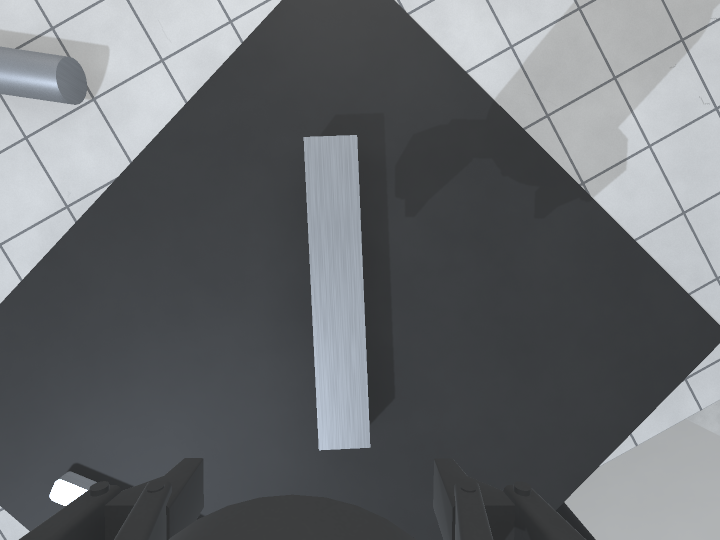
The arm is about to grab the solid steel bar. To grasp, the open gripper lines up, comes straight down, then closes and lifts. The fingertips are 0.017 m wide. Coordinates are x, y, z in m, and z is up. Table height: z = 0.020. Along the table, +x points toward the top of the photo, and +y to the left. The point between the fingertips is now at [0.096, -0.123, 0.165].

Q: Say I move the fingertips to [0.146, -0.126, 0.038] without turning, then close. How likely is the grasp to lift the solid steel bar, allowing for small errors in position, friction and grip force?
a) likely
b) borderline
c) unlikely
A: b

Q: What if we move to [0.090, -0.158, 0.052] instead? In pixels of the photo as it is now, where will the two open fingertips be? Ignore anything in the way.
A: [329, 386] and [452, 386]

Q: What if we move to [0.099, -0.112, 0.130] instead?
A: [207, 427] and [389, 428]

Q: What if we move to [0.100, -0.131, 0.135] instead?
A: [249, 430] and [437, 431]
